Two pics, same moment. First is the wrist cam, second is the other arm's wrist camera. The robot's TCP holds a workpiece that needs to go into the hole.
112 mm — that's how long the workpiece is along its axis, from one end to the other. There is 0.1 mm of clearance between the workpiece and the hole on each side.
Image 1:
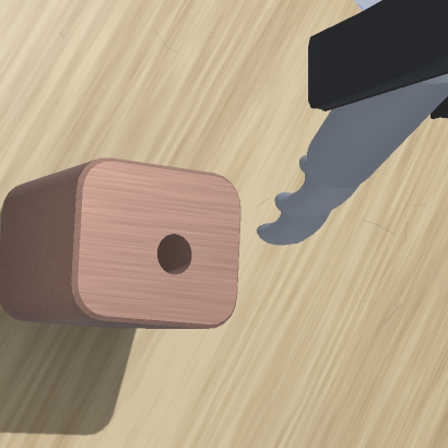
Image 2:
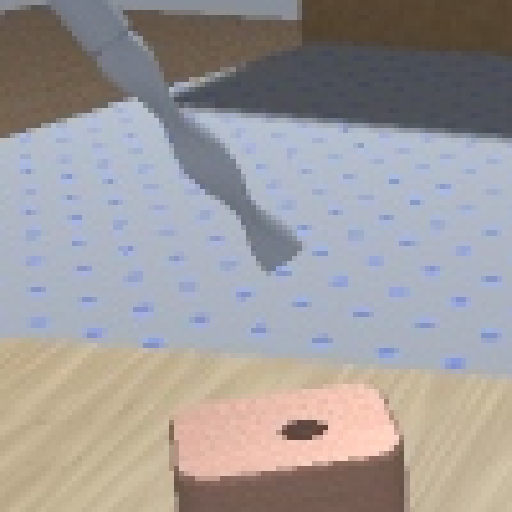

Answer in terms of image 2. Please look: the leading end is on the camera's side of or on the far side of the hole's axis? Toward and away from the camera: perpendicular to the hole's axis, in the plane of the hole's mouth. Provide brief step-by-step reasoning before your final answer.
Image 2: leading end at [285, 260], hole at [303, 430]
Image 1: leading end at [280, 233], hole at [174, 254]
Let g be the gap along the axis, d the offset away from image 2's camera, and s the offset to the right in image 2
s ≈ -0.9 mm
In image 2 it looks 39.3 mm out along the axis: 0.9 g + 0.43 d = 39.3
In image 1 it looks -1.8 mm across the axis (down is positive): -0.96 d + 0.28 s = -1.8
Solving: g = 42.9 mm, d = 1.6 mm
=> far side

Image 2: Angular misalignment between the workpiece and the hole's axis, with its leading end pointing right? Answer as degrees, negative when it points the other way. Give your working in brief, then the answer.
Leading end at [285, 260]
50 mm back along its center line: [147, 86]
If it were straight, that would be at [268, 45]
The difference has a component of 125.1 px left
At about 4.64 px/mm, that's 125.1 / 4.64 = 27.0 mm
Its tail end leans asin(27.0 / 50) = 33° that way, so its leading end points right
=> 33
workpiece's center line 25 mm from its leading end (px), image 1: [300, 208]
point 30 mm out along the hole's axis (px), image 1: [246, 245]
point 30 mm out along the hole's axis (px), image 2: [294, 313]
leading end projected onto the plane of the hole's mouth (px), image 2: [299, 427]
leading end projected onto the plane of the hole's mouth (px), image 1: [172, 247]
